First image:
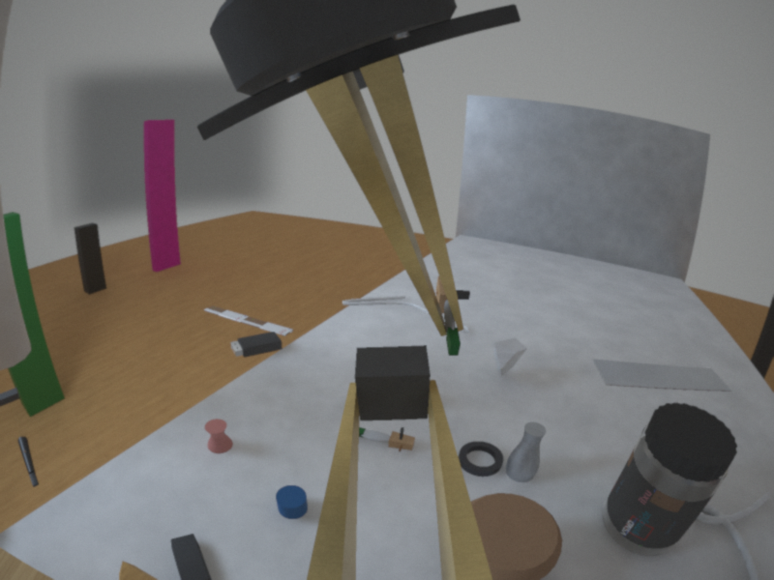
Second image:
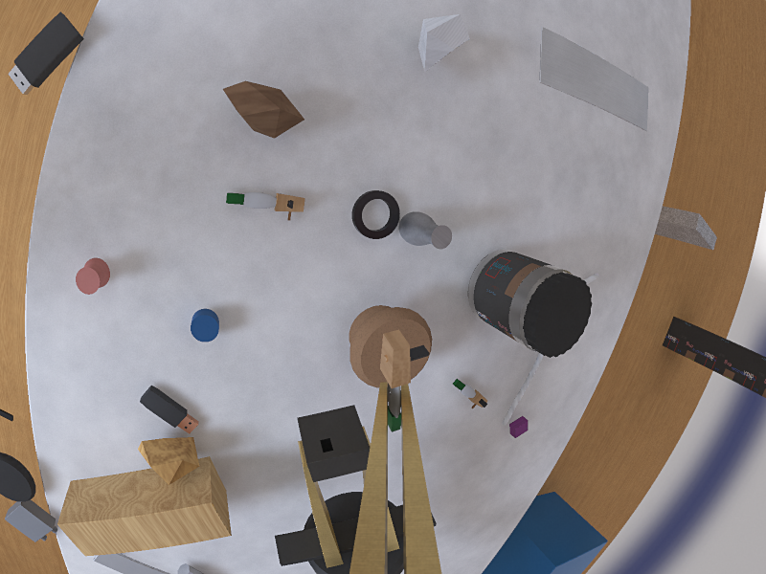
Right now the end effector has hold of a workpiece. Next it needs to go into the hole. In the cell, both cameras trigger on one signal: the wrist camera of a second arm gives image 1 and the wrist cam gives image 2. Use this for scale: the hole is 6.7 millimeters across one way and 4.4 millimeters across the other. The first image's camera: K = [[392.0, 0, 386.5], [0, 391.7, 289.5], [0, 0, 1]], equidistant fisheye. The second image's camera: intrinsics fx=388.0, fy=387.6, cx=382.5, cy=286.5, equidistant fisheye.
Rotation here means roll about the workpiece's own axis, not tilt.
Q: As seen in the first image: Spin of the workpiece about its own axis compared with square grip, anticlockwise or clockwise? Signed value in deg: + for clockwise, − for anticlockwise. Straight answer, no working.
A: 23
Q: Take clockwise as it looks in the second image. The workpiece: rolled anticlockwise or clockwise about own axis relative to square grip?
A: anticlockwise
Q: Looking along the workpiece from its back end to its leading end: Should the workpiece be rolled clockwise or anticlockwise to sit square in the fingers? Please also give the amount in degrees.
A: clockwise, 23°
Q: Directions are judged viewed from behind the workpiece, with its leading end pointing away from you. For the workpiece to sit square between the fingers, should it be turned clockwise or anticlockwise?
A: clockwise
